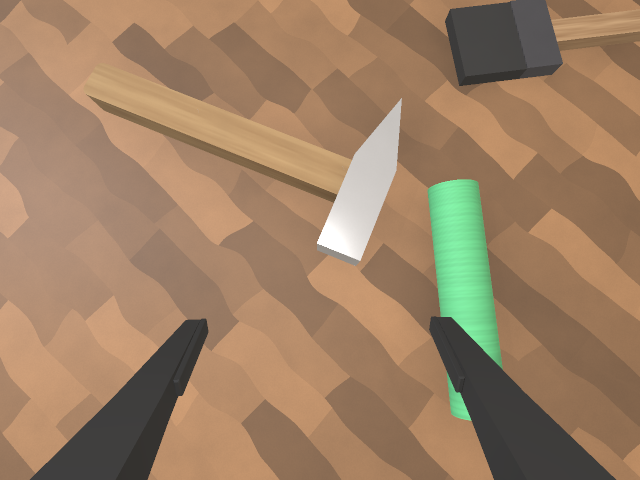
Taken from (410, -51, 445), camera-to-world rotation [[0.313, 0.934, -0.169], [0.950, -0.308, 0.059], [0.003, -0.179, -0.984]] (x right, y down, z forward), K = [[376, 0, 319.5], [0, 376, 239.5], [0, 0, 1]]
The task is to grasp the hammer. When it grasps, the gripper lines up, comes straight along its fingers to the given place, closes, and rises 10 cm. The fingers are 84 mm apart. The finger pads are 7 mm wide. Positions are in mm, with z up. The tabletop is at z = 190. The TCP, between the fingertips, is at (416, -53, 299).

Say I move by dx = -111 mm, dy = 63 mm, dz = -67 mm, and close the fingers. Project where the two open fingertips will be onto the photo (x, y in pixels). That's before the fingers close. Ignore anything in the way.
(290, 110) and (427, 109)

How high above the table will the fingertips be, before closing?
42 mm

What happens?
The fingers miss it, and close on air.

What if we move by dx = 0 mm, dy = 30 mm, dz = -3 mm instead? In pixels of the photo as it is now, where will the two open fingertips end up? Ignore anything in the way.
(283, 300) and (498, 298)

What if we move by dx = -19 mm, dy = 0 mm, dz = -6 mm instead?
(199, 279) and (408, 277)
